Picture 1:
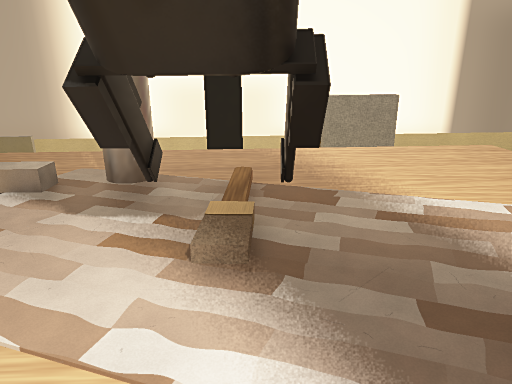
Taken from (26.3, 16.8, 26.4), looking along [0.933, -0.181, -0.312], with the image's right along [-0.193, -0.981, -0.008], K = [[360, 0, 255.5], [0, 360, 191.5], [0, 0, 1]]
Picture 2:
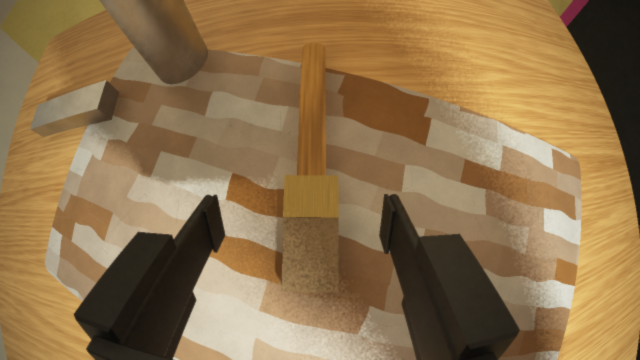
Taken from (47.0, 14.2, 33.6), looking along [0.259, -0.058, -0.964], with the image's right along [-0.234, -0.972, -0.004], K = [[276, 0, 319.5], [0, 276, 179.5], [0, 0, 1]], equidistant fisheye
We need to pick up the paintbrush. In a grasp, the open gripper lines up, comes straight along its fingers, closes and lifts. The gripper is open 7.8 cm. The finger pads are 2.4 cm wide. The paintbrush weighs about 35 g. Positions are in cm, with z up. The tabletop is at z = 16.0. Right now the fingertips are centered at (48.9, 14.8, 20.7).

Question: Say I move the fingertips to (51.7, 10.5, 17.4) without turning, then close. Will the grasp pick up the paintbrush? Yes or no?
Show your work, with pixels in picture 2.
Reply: Open fingertips: (298, 165) and (419, 165)
Their height above the table: 1.4 cm
Way in: a finger hits the paintbrush at (297, 187).
Answer: No

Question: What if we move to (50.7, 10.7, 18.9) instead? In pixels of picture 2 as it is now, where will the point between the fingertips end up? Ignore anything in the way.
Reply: (366, 173)

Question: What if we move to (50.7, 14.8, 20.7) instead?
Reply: (292, 181)

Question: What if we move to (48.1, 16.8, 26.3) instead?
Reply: (220, 234)

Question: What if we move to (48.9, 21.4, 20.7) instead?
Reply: (176, 242)

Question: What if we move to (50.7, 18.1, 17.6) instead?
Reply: (244, 206)

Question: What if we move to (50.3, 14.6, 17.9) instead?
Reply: (301, 199)

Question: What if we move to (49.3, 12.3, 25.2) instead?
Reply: (361, 168)
